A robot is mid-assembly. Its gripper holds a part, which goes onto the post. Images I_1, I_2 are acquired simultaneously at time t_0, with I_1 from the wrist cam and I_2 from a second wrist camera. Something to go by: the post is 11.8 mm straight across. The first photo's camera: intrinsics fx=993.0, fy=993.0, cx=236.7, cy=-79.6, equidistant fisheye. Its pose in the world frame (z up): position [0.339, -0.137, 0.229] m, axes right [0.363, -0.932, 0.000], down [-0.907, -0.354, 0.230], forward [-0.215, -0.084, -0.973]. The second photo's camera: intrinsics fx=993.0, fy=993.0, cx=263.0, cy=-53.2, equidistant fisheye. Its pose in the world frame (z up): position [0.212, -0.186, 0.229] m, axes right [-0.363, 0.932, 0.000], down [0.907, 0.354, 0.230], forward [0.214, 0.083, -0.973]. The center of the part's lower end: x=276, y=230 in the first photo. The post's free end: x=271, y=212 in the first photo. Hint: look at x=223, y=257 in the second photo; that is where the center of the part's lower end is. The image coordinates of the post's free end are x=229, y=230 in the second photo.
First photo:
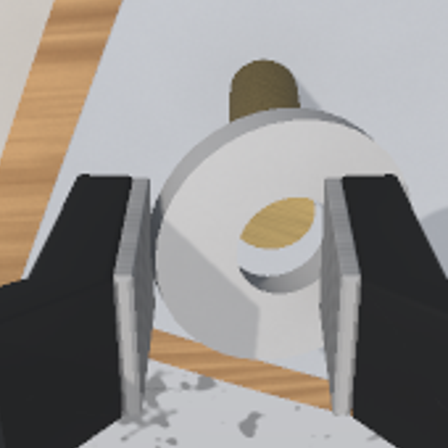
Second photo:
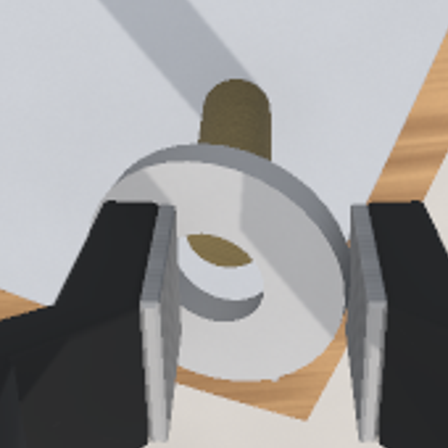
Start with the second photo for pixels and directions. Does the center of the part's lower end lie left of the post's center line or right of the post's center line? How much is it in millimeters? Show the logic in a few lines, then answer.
Leading end at x=223, y=257, post at x=229, y=230
Gap along the axis ≈ 5.9 mm
Pushed straight on, it lands at x=225, y=235
Its miss has a component of 3.3 px left
Scale that way ≈ 7.42 px/mm
Offset = 3.3 / 7.42 = 0.4 mm
Answer: 0.4 mm left
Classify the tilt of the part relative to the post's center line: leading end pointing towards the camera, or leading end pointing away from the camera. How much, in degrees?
6° towards
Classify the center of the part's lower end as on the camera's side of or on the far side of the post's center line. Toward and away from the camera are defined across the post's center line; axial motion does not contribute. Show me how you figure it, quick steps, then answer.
The second photo: leading end at x=223, y=257, post at x=229, y=230
The first photo: leading end at x=276, y=230, post at x=271, y=212
Let g be the gap along the axis, d the offset away from the second photo's camera, and s the offset to the right in the second photo
s ≈ -0.4 mm
In the second photo it looks 3.6 mm out along the axis: 0.5 g + 0.87 d = 3.6
In the first photo it looks 2.3 mm out along the axis: 0.5 g - 0.86 d - 0.12 s = 2.3
Solving: g = 5.8 mm, d = 0.8 mm
Answer: far side
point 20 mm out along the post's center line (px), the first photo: x=276, y=296
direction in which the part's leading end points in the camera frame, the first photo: [-0.28, -0.15, 0.95]
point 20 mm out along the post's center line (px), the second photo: x=223, y=313
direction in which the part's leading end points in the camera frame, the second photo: [0.28, -0.29, 0.91]
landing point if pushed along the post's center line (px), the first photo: x=275, y=207
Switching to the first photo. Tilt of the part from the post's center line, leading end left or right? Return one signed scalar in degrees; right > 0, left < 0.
-17
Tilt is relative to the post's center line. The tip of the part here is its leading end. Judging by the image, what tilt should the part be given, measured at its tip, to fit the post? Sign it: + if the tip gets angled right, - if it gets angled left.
17°
